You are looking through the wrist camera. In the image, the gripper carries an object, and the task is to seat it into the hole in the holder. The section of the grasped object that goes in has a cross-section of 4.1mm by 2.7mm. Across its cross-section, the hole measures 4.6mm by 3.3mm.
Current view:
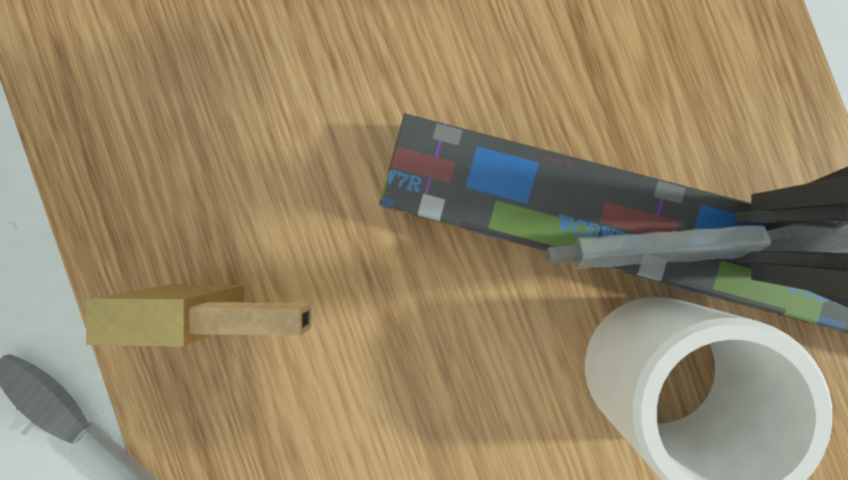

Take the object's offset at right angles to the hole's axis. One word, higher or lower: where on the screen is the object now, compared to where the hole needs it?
higher
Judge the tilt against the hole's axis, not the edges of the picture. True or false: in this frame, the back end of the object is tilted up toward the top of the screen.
True
